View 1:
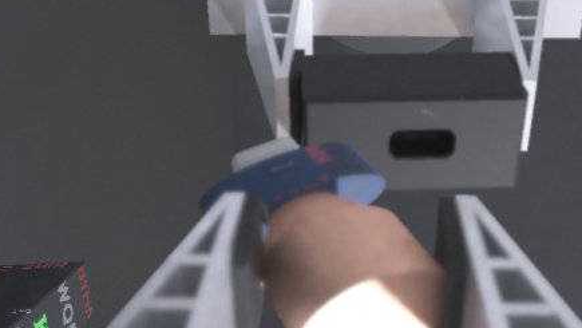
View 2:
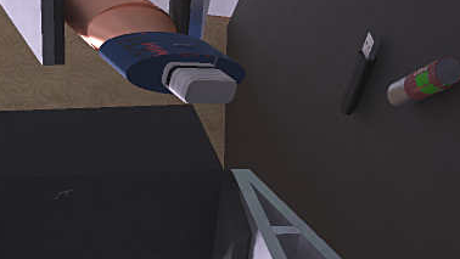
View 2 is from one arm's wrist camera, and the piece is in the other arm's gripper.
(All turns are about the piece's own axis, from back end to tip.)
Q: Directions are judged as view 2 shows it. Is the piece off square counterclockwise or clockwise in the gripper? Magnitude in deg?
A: Clockwise, 11°
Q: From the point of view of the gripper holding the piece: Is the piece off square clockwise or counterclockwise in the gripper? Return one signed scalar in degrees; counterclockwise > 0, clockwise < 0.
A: 11
